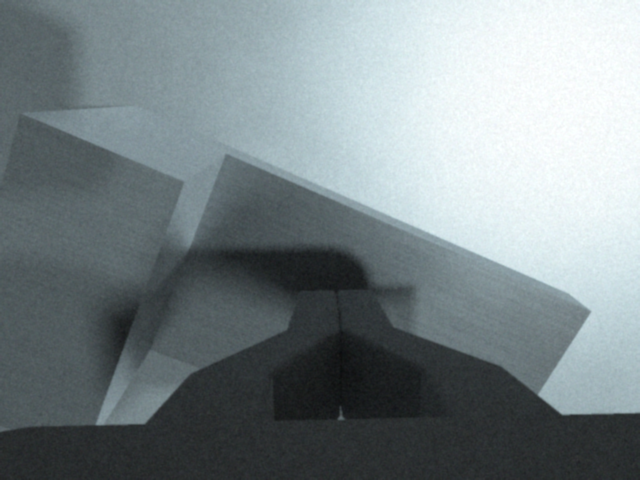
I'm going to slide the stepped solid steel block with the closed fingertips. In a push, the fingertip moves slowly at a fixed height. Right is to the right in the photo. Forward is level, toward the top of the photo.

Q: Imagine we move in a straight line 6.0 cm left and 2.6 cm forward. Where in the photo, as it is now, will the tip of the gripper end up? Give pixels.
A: (66, 226)

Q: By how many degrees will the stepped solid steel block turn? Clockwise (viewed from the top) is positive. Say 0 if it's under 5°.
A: 0
